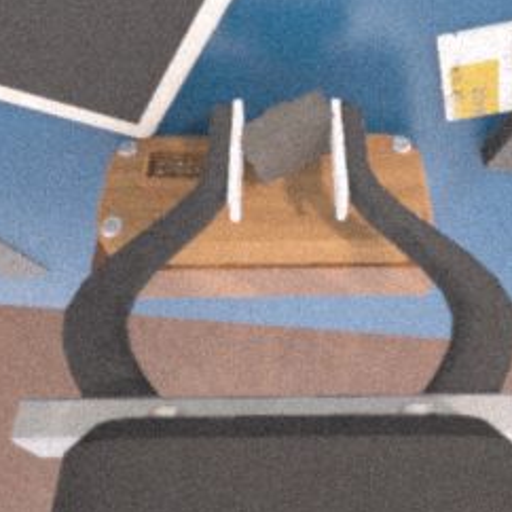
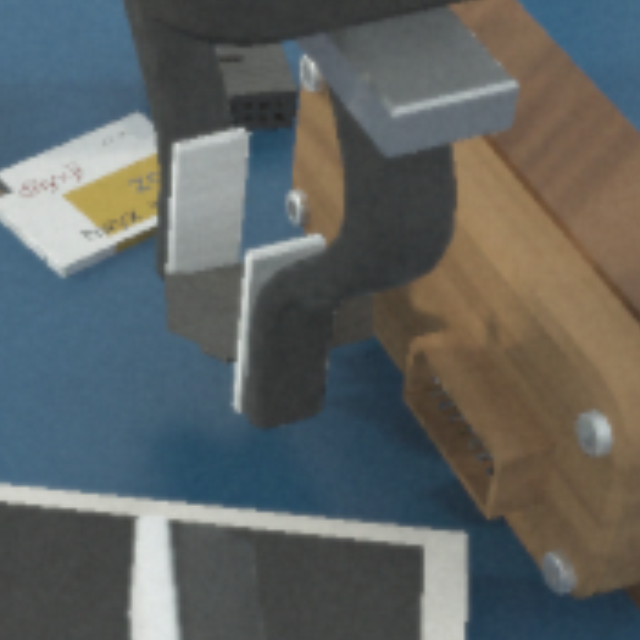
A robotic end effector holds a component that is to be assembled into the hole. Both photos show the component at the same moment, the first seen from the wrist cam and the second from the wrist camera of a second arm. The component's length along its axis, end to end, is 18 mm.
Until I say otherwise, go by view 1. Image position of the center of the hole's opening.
[188, 164]

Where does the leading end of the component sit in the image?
[293, 157]

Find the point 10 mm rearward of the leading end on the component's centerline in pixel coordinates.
[288, 139]

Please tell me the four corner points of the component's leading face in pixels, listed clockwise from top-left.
[251, 163], [322, 127], [336, 150], [263, 187]

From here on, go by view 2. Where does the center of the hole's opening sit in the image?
[449, 427]

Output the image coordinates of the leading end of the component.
[327, 294]

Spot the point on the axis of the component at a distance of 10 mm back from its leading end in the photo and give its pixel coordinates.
[264, 308]

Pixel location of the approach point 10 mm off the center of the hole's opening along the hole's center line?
[377, 446]

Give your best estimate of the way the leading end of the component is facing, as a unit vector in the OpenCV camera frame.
[0.89, -0.21, 0.40]

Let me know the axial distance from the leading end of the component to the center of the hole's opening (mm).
4.0

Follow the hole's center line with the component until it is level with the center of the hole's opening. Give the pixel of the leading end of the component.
[355, 287]

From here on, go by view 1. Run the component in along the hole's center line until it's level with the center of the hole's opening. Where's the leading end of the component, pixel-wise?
[293, 165]

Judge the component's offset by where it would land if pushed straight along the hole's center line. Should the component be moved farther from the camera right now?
Yes

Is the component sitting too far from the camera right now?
No

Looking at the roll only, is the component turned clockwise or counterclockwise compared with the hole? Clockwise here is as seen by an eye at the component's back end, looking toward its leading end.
counterclockwise

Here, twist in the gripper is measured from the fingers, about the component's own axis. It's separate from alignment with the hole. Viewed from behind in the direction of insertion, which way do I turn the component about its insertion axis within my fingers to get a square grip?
Clockwise

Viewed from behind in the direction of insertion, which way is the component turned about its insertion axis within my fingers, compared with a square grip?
Anticlockwise

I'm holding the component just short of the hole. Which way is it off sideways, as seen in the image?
Right.

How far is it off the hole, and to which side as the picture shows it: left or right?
26.8 mm to the right

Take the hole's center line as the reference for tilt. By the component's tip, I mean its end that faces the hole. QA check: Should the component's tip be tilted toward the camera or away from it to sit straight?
The tip should be tilted 8° toward the camera.

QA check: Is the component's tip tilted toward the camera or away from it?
The tip is tilted 8° away from the camera.

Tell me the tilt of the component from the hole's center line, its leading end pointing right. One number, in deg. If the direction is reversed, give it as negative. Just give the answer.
9

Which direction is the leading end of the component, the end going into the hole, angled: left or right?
right
